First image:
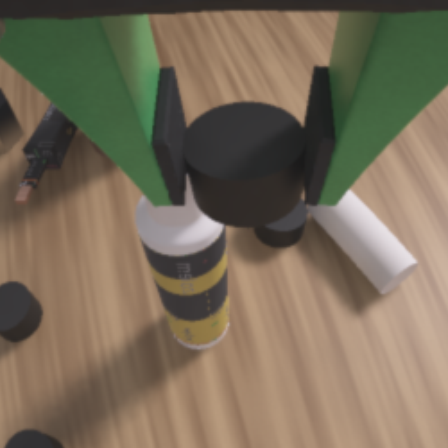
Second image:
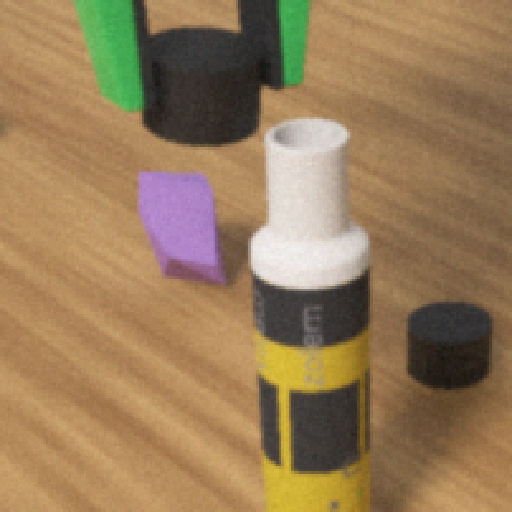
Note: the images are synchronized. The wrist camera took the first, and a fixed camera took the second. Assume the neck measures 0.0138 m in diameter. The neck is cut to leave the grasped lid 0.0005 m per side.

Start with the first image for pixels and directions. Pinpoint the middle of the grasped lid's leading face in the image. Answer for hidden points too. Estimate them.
[247, 186]
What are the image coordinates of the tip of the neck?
[169, 154]
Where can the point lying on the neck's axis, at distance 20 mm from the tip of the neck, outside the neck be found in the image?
[156, 75]
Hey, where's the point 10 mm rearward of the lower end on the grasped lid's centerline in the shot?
[244, 147]
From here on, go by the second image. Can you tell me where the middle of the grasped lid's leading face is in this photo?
[200, 123]
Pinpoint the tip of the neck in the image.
[306, 134]
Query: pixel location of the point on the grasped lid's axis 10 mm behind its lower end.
[202, 63]
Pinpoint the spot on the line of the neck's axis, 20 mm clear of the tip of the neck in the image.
[303, 10]
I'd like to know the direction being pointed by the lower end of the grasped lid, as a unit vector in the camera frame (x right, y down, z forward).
[-0.05, 0.76, 0.65]
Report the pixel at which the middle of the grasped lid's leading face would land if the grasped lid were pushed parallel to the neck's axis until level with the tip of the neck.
[201, 130]
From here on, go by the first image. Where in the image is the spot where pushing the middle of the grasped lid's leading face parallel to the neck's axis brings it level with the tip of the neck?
[247, 191]
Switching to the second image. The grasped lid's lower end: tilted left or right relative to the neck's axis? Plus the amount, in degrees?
6 degrees left
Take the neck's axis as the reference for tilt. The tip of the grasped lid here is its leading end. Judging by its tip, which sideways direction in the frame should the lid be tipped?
Right
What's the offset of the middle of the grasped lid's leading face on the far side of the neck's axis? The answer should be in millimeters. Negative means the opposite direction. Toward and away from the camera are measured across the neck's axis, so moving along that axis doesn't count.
4.2
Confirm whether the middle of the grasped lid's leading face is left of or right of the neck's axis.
Left
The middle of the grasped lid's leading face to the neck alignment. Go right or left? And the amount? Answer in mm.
17.5 mm right
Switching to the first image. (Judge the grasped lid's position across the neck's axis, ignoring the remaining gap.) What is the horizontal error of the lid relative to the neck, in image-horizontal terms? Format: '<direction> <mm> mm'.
right 14.0 mm
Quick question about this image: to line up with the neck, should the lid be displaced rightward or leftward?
It should be displaced leftward.
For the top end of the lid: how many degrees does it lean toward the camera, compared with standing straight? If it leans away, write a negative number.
-3°
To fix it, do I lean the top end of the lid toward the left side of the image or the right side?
Right side
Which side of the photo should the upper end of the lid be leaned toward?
The right.
